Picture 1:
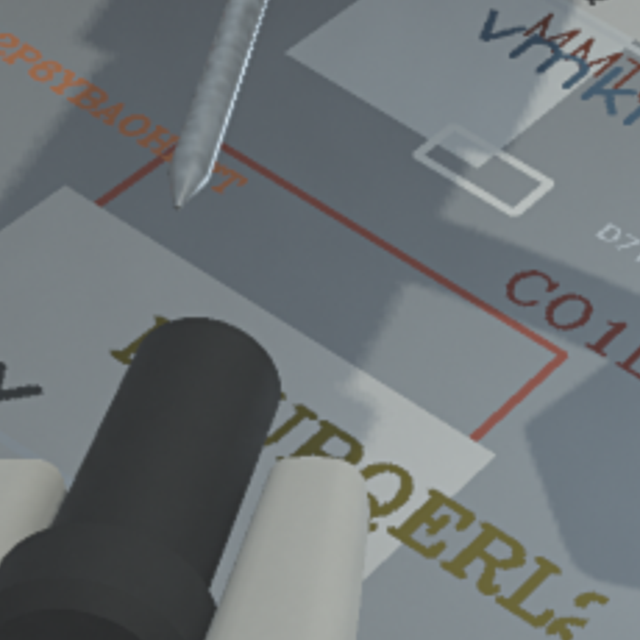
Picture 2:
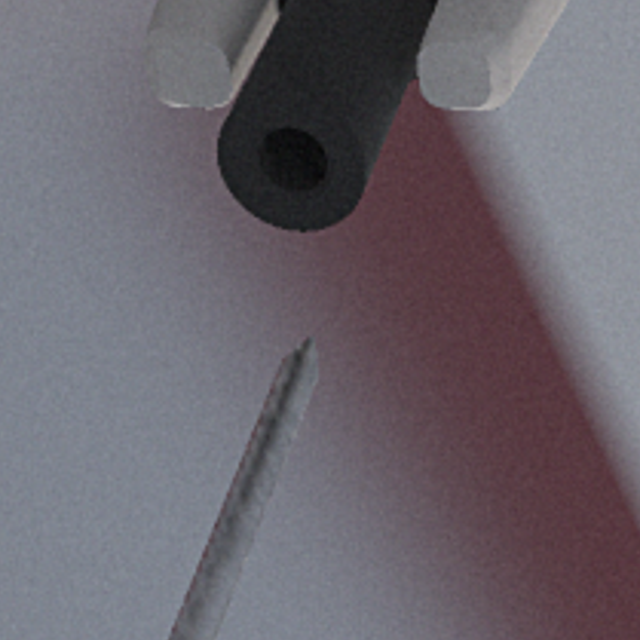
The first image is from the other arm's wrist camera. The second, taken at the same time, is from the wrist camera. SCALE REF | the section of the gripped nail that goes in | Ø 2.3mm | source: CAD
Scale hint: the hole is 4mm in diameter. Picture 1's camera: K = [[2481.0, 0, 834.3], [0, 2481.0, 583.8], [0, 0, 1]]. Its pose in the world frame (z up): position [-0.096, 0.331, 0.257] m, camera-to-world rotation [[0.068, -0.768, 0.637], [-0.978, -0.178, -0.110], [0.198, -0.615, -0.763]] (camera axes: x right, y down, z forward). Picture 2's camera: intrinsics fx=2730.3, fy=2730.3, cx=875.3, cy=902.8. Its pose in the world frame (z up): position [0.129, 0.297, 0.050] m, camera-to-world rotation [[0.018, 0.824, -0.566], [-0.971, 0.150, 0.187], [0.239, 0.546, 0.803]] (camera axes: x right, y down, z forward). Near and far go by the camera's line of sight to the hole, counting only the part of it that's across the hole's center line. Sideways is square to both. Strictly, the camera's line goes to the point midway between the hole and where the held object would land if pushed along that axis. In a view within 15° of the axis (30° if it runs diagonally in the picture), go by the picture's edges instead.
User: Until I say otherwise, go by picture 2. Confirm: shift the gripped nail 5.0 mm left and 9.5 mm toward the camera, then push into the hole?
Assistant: No. Swing the gripped nail's back end 5.2 deg toward the camera, pivoting on its tip. Then make that move, and guide it straight in.
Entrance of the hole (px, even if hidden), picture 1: (206, 382)
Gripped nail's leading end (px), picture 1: (177, 207)
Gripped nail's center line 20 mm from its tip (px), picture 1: (233, 40)
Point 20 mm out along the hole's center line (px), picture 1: (274, 225)
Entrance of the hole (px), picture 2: (291, 163)
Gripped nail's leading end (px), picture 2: (312, 338)
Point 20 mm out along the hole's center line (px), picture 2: (212, 332)
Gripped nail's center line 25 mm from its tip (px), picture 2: (208, 599)
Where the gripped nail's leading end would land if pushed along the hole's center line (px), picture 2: (315, 329)
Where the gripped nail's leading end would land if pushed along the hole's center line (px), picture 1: (172, 216)
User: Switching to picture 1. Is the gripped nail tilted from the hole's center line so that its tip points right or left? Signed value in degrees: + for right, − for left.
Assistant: 4.2
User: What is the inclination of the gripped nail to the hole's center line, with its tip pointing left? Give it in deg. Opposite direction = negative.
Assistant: -4.2
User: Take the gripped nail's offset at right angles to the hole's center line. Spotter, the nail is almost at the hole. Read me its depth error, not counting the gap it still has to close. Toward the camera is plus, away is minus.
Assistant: +9.2 mm
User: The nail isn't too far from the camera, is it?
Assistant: No, it isn't.
